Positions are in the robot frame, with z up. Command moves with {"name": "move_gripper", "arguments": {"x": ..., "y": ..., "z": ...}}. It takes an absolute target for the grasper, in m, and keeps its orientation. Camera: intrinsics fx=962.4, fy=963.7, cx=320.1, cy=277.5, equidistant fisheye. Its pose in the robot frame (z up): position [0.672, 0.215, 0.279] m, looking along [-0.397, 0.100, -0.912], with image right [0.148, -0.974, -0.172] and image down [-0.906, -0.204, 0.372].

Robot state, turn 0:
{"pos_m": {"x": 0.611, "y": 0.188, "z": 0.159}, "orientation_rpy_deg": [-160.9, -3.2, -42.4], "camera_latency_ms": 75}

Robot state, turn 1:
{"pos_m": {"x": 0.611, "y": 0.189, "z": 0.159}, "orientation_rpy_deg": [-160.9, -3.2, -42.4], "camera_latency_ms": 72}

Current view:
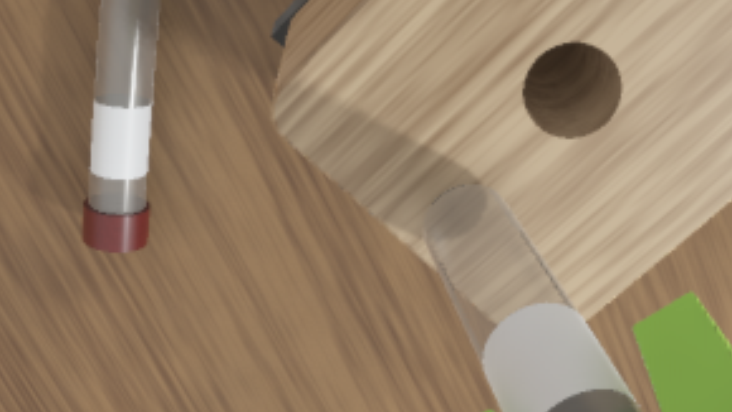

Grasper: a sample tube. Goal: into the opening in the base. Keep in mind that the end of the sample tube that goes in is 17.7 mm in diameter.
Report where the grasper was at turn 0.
{"x": 0.611, "y": 0.188, "z": 0.159}
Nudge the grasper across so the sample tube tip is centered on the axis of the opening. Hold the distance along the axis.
{"name": "move_gripper", "arguments": {"x": 0.640, "y": 0.173, "z": 0.160}}
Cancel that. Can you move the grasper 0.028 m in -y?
{"name": "move_gripper", "arguments": {"x": 0.611, "y": 0.161, "z": 0.159}}
